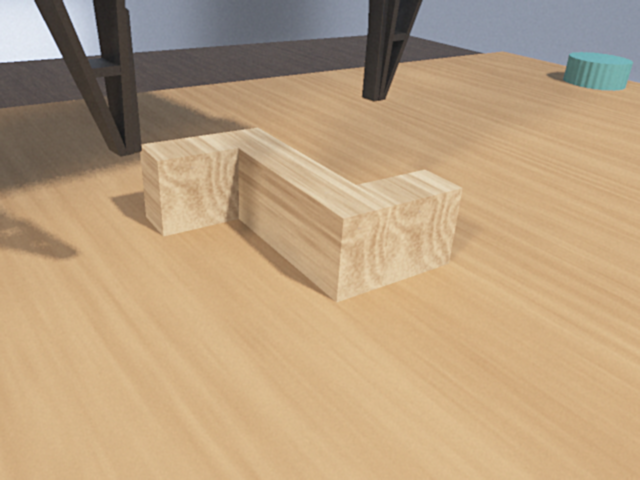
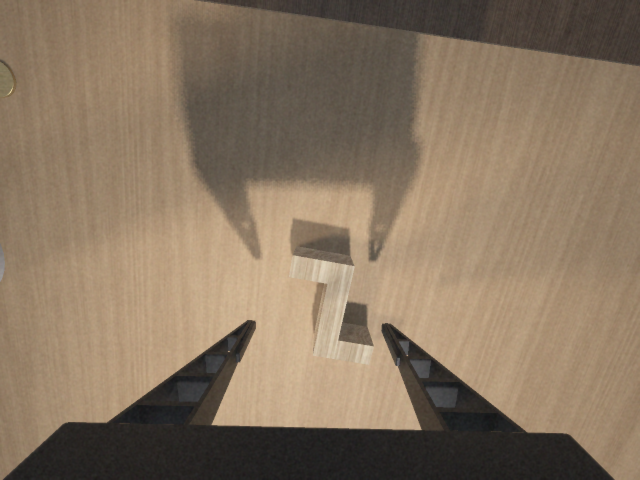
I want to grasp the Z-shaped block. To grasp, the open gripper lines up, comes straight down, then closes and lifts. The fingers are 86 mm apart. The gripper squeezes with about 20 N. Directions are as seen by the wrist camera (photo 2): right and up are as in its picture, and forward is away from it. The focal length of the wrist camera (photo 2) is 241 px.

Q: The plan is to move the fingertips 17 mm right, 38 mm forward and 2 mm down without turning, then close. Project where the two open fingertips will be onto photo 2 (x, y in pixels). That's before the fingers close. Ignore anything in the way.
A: (287, 310) and (389, 312)

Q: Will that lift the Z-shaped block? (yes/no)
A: yes

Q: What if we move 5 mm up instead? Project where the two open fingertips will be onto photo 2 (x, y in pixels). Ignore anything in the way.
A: (256, 316) and (381, 319)

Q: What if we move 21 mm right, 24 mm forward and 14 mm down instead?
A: (290, 331) and (399, 334)

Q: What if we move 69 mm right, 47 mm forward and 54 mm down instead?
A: (348, 366) and (446, 369)
